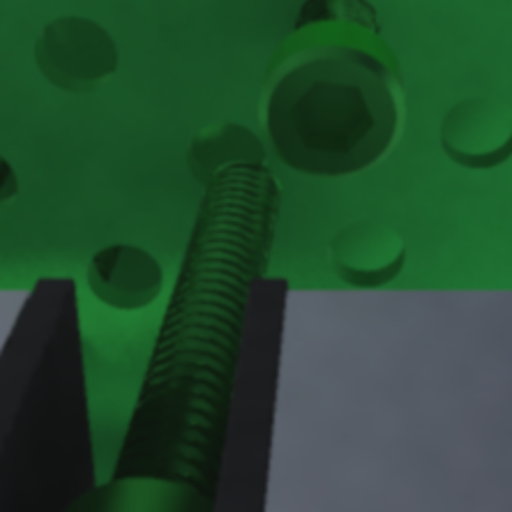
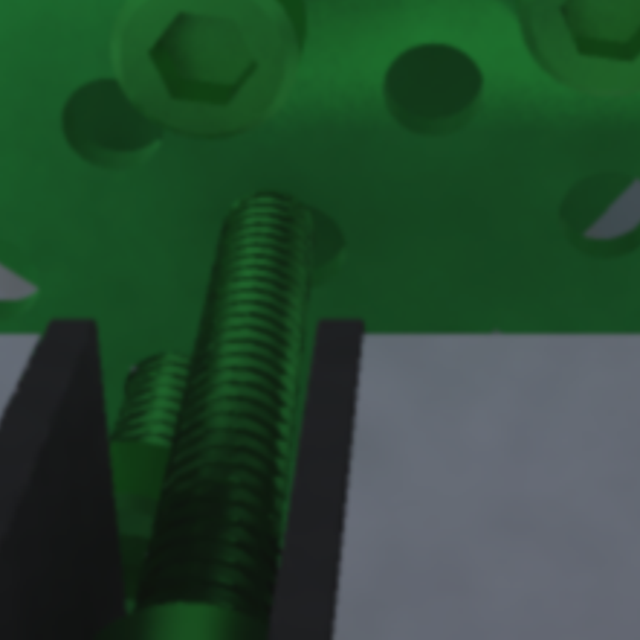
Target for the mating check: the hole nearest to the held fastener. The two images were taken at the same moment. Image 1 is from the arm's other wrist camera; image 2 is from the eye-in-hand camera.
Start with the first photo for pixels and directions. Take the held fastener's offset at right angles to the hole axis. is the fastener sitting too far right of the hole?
yes
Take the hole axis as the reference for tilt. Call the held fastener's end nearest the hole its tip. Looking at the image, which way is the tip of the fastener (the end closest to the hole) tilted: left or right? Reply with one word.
right
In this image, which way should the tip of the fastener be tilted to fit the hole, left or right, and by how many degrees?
Left, 2 degrees
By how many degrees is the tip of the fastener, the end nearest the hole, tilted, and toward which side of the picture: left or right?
2° to the right
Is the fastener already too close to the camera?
No
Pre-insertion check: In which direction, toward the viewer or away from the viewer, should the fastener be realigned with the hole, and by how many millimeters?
Toward the viewer, 1.7 mm
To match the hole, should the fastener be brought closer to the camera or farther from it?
Closer
